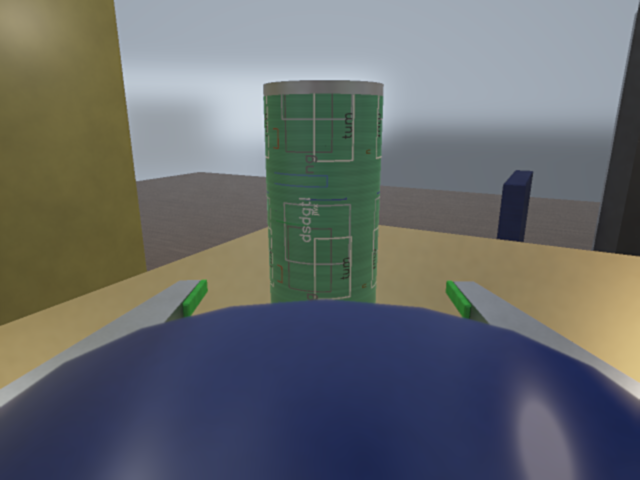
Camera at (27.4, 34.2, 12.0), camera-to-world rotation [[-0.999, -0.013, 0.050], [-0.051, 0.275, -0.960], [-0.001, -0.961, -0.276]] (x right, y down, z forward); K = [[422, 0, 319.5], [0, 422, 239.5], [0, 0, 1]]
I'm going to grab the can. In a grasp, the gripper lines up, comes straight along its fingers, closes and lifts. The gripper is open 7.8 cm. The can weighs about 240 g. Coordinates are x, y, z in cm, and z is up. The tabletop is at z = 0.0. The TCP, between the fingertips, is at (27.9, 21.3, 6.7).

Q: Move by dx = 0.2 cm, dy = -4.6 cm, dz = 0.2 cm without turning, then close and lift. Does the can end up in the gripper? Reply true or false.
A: false

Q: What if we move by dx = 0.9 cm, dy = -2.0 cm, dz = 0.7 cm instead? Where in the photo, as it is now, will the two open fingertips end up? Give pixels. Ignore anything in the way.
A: (199, 247) and (409, 248)

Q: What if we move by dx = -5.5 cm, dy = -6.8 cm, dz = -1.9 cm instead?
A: (363, 271) and (523, 272)

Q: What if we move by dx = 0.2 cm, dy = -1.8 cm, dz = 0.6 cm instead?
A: (216, 251) and (429, 252)

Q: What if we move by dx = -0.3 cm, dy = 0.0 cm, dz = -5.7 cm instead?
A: (226, 429) and (440, 431)

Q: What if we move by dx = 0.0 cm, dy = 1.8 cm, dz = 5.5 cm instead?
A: (169, 111) and (480, 110)

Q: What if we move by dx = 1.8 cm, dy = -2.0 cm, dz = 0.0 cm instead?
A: (175, 264) and (383, 265)

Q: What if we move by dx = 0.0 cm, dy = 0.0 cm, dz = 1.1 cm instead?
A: (205, 252) and (448, 253)

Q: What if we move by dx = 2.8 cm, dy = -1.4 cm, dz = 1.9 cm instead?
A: (138, 219) and (359, 220)
